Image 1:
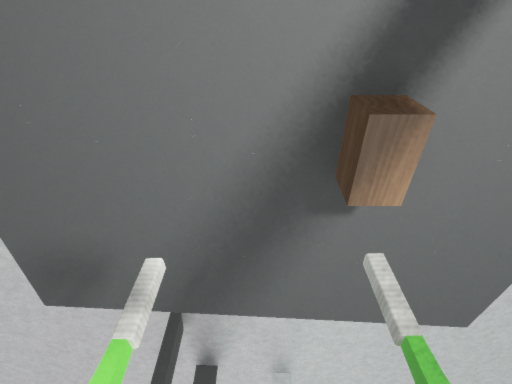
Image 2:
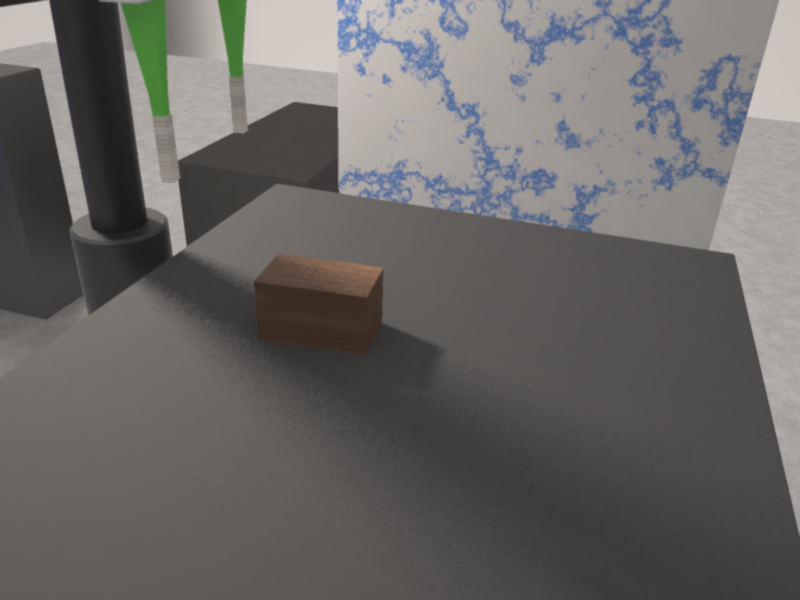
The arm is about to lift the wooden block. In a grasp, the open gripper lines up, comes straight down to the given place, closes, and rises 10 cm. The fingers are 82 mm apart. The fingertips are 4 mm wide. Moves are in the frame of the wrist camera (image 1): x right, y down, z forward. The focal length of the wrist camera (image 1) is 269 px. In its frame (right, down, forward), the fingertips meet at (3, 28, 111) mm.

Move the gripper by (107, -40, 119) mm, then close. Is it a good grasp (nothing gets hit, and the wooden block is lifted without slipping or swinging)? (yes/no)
no

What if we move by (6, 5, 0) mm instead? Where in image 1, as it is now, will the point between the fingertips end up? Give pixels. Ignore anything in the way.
(277, 272)

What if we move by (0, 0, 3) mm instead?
(262, 258)

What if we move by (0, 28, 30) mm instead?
(261, 298)

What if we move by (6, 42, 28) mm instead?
(272, 328)

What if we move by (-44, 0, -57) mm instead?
(50, 333)

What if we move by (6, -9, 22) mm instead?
(274, 232)
